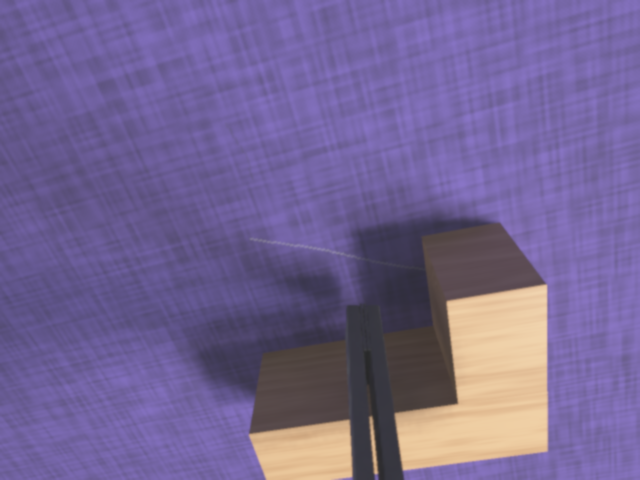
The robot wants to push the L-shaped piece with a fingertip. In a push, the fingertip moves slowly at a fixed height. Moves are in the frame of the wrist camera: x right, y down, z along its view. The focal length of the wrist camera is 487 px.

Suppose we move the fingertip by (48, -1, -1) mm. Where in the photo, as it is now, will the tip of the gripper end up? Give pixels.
(531, 317)

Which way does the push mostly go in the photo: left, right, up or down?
right

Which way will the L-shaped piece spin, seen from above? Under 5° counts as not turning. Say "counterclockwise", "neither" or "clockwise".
clockwise

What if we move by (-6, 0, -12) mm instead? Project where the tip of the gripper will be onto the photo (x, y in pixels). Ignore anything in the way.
(342, 328)

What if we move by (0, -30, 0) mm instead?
(361, 213)

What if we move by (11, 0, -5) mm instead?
(403, 323)
